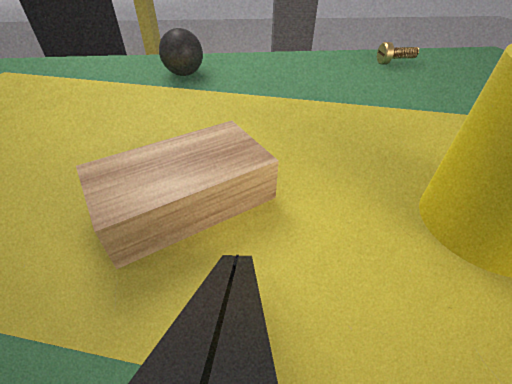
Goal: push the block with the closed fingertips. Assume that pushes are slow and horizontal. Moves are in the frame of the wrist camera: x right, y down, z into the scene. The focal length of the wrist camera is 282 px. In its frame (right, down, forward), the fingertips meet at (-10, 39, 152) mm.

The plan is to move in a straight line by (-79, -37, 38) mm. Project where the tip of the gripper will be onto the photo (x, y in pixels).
(123, 195)

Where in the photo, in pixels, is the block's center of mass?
(183, 183)

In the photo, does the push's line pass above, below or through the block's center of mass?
Below it

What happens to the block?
It slides, and turns clockwise by about 35° (seen from above).
